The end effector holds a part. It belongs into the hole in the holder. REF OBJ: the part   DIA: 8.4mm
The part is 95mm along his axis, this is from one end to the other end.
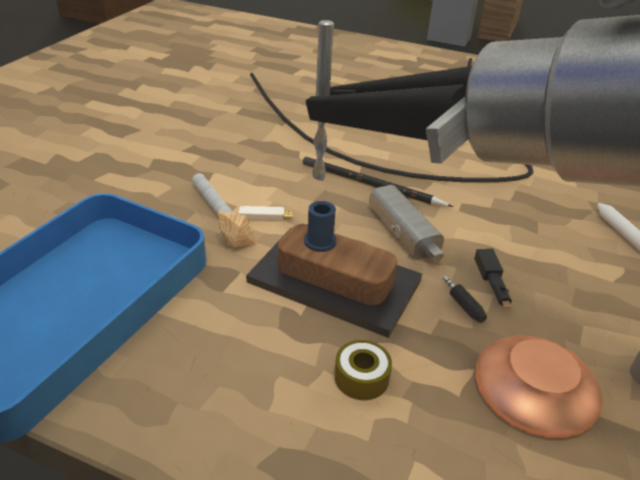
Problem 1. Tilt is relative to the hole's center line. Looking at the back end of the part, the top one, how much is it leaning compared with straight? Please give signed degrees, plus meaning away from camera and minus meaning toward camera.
+6°
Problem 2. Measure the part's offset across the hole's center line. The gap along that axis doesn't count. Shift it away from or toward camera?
Toward
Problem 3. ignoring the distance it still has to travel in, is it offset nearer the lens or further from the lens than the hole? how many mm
further from the lens, 2 mm
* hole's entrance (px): [322, 208]
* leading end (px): [318, 178]
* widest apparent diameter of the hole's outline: 17 px
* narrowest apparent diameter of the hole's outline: 10 px
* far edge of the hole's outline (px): [322, 203]
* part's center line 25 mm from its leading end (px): [320, 141]
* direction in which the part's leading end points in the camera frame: [-0.05, 0.85, 0.53]
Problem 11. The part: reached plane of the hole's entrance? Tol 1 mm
no
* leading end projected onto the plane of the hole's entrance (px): [317, 206]
